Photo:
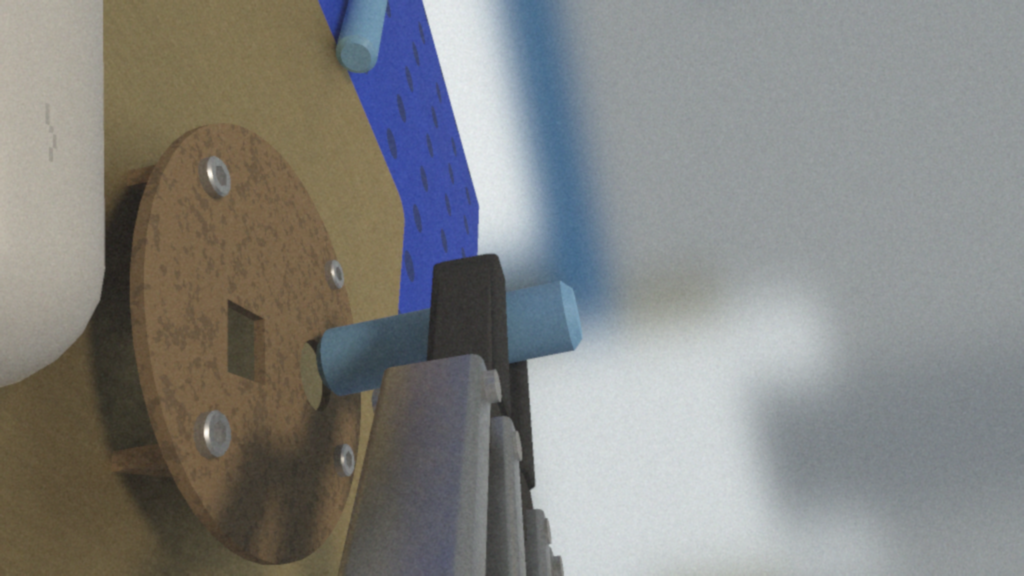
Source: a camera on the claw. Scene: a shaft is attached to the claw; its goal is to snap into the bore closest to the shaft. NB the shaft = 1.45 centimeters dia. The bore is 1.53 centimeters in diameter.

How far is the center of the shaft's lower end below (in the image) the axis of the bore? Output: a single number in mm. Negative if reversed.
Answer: -1.9
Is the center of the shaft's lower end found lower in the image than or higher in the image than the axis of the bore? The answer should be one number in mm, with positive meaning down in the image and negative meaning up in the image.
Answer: -1.9
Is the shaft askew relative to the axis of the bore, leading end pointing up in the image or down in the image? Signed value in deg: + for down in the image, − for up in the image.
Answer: +1
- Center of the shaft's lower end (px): [327, 363]
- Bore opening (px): [316, 375]
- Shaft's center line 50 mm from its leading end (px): [555, 317]
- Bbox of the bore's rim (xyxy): [300, 339, 331, 411]
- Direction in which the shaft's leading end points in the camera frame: [-0.97, 0.20, 0.13]
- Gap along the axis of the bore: 1.9 mm
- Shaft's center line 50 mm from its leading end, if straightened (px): [557, 323]
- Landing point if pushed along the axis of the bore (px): [318, 365]
